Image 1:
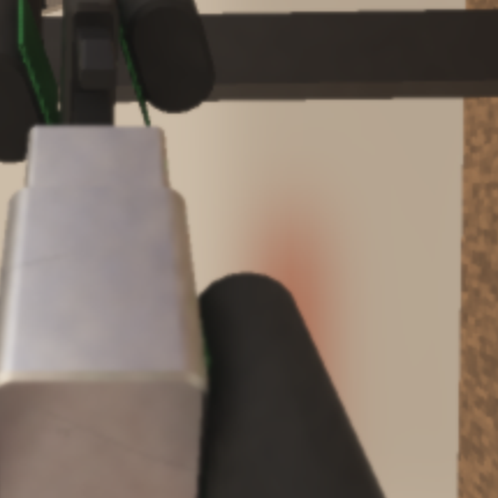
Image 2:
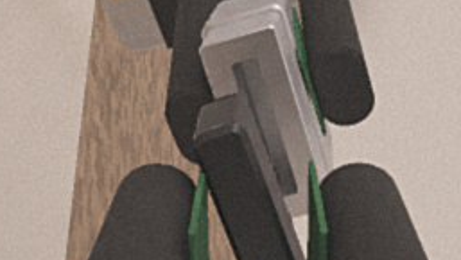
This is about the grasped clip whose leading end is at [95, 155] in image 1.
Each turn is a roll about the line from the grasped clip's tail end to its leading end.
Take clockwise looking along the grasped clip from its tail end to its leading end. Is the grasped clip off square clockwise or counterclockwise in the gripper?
Counterclockwise

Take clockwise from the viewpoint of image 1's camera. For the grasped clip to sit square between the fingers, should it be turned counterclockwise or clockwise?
Counterclockwise

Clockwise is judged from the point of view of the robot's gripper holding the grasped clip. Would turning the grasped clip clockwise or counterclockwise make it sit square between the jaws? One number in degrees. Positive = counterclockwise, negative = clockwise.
-19.3

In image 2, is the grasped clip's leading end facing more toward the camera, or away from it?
Away

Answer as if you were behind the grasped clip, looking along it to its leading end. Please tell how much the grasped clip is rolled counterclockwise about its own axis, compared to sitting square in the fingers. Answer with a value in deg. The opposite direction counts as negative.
19.3
